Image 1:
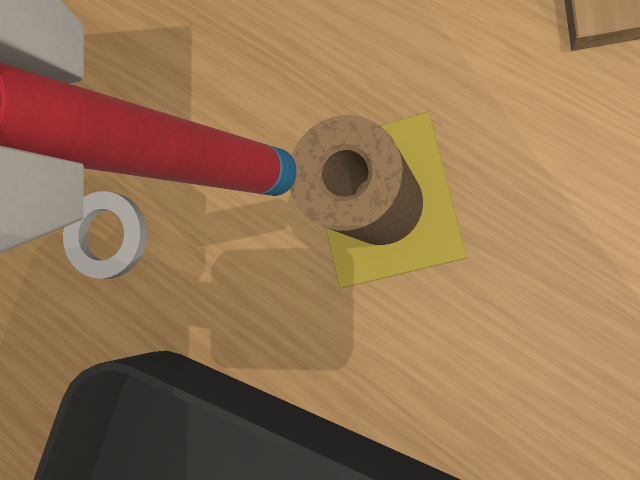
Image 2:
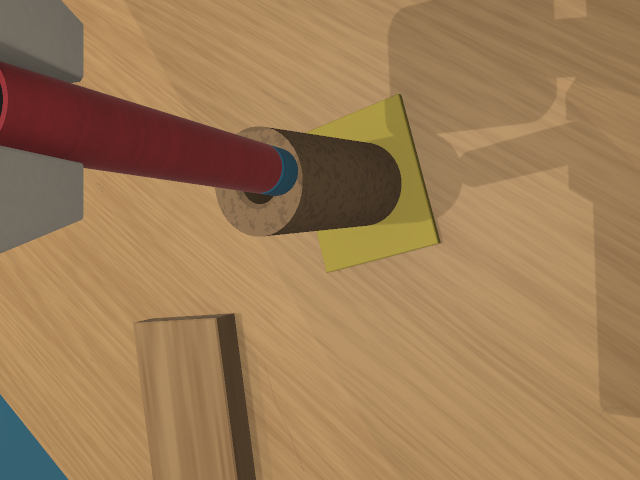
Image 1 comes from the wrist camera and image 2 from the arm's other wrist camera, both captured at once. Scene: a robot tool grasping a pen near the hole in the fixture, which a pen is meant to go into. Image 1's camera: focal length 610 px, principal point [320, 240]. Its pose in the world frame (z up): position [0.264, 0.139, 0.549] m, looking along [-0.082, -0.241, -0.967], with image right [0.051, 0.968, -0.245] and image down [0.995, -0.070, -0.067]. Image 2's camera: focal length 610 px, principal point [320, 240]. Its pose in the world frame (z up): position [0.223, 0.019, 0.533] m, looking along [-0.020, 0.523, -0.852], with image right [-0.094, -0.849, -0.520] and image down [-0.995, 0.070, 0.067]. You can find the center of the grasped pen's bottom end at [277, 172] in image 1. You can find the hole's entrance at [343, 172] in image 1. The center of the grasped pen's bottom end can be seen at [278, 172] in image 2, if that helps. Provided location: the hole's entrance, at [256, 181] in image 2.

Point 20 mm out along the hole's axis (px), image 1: [323, 155]
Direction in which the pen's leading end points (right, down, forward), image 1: [0.39, 0.00, 0.92]
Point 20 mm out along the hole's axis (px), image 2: [202, 180]
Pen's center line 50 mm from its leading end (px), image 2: [128, 138]
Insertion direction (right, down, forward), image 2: [0.52, -0.07, 0.85]
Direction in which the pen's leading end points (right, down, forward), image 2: [0.39, 0.00, 0.92]
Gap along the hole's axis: 9.4 mm
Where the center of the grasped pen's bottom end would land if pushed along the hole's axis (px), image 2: [301, 173]
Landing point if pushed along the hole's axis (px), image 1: [289, 179]
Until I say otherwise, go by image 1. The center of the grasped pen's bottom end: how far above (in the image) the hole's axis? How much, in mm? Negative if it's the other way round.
-1.1
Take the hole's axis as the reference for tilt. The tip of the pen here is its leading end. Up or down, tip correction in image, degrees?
Down 4°
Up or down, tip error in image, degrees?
Up 4°
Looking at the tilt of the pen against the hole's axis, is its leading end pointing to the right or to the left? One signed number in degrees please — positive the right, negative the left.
9
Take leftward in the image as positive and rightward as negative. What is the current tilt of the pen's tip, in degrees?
-9°
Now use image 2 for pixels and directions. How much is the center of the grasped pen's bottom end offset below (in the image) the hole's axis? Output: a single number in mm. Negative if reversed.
-2.4
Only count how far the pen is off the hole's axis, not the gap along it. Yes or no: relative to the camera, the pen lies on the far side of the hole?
No
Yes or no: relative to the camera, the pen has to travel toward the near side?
No
